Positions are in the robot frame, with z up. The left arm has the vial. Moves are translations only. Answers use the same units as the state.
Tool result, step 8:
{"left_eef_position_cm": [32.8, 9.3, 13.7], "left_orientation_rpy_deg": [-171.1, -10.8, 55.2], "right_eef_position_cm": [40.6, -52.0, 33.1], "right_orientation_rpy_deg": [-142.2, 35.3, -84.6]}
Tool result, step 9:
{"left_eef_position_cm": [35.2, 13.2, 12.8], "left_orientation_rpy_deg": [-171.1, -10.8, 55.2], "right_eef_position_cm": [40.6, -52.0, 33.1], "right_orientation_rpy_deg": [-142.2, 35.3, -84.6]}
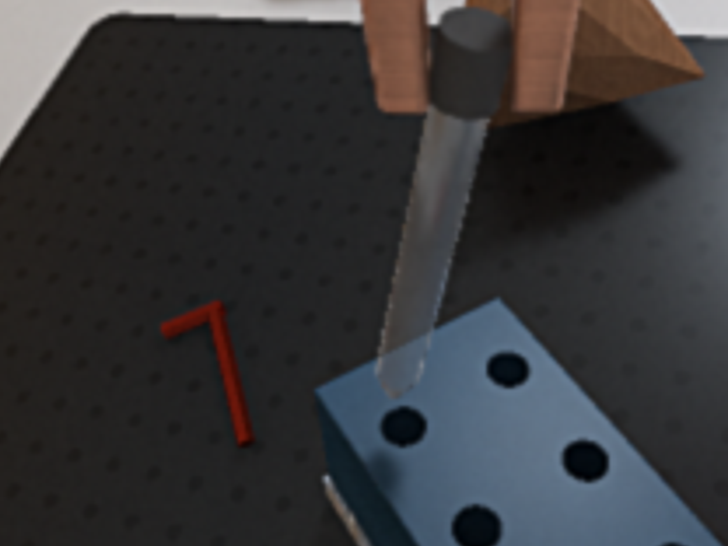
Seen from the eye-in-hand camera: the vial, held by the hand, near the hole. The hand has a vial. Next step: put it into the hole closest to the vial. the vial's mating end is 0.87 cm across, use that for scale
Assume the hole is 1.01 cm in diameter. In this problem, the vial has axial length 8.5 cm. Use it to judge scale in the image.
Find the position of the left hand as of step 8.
[32.8, 9.3, 13.7]
